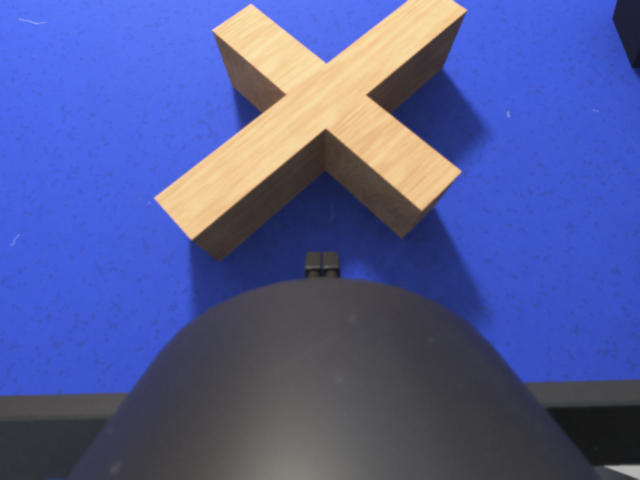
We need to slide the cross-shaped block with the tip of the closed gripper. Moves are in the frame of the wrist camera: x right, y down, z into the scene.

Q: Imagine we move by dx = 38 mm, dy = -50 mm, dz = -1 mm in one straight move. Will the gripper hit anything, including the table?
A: Yes

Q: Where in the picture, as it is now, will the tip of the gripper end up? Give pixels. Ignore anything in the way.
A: (417, 148)

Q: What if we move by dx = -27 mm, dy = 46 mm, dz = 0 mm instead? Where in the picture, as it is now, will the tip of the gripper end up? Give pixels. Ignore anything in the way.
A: (254, 384)

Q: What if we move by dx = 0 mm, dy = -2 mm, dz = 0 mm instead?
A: (322, 266)

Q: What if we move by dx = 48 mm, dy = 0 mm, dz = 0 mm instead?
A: (441, 270)
